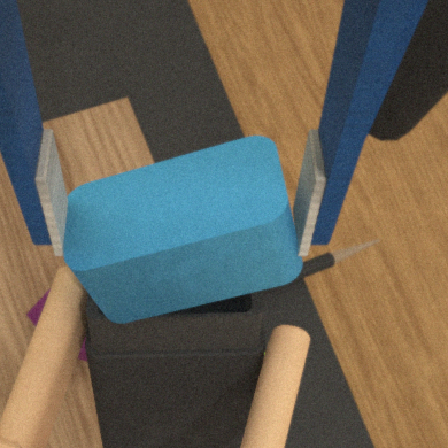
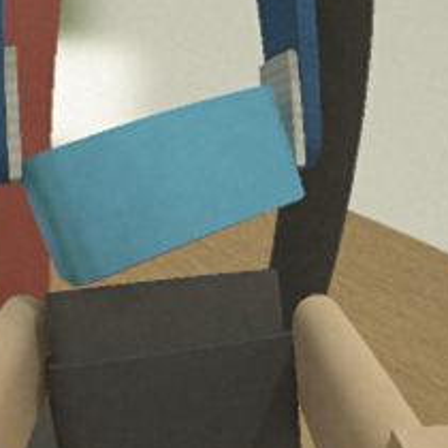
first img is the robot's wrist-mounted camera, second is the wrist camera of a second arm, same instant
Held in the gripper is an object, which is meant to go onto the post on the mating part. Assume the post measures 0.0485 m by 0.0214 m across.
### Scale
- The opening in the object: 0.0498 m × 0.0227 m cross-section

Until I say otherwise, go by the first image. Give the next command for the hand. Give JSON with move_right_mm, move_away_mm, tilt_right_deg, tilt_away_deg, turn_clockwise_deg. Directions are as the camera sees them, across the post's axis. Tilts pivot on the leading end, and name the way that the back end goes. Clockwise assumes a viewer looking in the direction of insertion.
{"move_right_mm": -6.4, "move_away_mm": -0.3, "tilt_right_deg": 16, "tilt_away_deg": 12, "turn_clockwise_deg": 2}
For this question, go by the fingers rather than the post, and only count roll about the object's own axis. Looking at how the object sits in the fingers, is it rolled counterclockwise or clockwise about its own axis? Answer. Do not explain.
counterclockwise
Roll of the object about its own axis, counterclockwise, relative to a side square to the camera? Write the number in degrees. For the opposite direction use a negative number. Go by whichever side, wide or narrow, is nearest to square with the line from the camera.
-14
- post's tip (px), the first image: [174, 289]
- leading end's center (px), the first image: [197, 262]
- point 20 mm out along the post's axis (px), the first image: [173, 234]
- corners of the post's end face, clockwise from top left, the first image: [90, 265], [256, 262], [264, 315], [85, 319]
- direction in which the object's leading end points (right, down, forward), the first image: [0.28, 0.47, 0.84]
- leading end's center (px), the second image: [181, 234]
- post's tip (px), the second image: [158, 281]
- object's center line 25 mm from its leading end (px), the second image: [143, 125]
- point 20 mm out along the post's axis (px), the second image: [147, 190]
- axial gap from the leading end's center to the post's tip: 10 mm
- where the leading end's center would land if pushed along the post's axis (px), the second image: [186, 278]
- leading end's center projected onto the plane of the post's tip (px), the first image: [196, 288]
